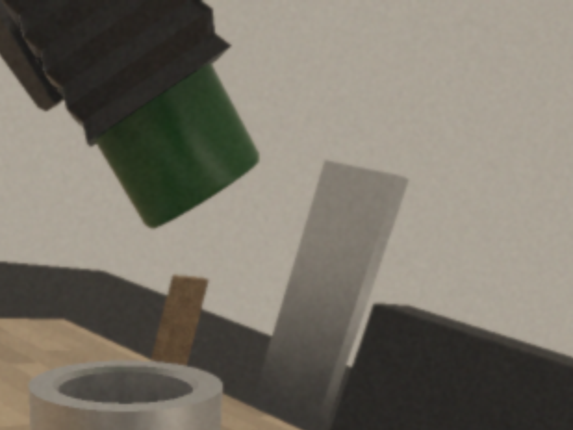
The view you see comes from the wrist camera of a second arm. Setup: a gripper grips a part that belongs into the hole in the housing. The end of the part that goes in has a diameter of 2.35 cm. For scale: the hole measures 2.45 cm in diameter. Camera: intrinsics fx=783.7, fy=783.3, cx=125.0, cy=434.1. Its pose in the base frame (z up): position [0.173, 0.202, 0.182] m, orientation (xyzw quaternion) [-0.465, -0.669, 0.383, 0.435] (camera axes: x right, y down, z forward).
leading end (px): [203, 194]
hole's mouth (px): [125, 383]
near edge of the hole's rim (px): [121, 401]
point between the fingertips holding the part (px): [122, 47]
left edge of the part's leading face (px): [150, 228]
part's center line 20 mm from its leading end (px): [145, 91]
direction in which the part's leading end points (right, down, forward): [0.53, 0.80, 0.29]
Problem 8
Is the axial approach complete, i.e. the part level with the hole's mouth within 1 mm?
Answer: no
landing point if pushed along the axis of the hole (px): [198, 370]
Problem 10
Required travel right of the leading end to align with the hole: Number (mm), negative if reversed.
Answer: -13.6
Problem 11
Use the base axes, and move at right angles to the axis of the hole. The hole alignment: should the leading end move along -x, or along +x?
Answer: +x
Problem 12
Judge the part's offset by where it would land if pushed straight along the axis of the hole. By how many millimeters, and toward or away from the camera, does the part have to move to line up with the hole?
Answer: 10.0 mm toward the camera.
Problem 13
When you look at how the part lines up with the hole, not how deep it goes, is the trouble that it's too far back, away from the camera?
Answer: Yes
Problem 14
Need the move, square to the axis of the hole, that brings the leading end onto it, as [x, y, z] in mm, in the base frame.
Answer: [11.8, -11.6, -3.0]
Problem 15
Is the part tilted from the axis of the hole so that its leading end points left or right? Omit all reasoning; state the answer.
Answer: right
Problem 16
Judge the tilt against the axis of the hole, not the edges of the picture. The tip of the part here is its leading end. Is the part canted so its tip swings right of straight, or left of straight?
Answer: Right
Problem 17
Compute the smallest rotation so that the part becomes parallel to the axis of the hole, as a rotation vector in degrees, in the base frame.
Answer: [-31, -7, -1]
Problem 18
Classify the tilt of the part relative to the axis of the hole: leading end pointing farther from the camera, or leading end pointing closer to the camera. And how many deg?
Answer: 3° farther
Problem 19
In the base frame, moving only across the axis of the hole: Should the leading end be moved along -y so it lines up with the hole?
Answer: yes
